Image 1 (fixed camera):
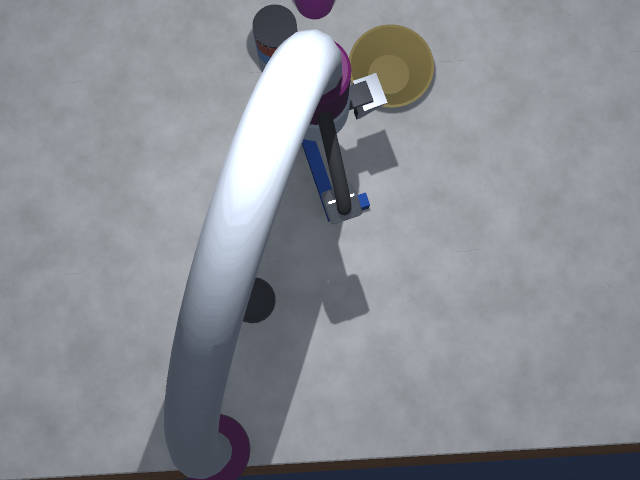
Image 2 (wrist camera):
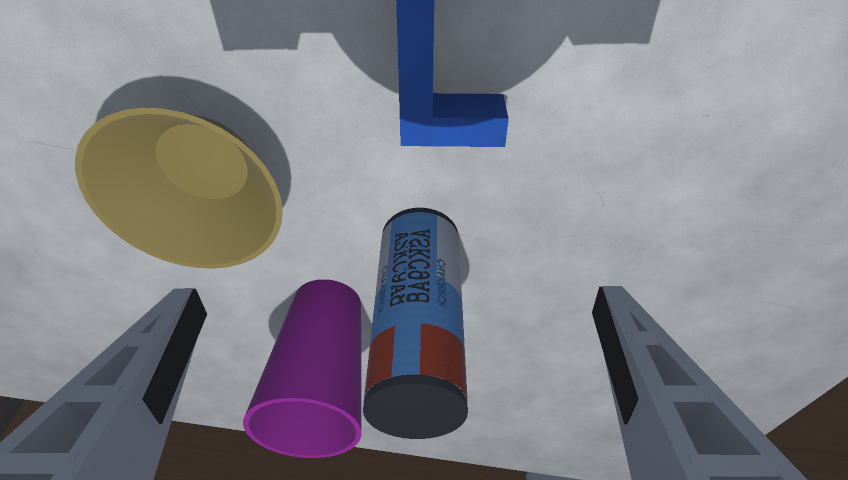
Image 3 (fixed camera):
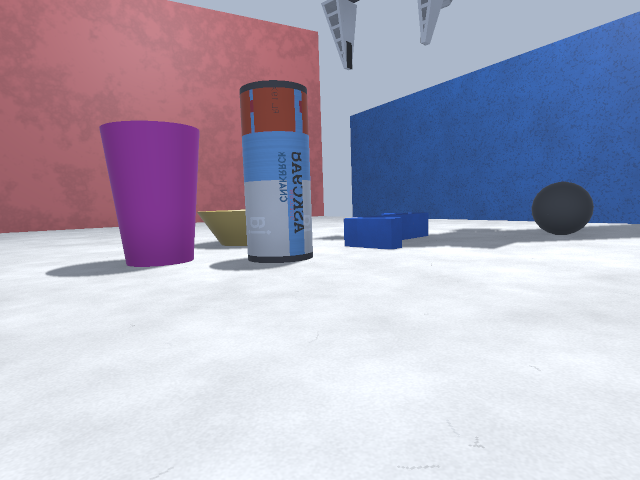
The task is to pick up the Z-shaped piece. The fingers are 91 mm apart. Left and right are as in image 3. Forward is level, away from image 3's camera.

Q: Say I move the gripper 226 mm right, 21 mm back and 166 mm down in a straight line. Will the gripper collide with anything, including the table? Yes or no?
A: Yes
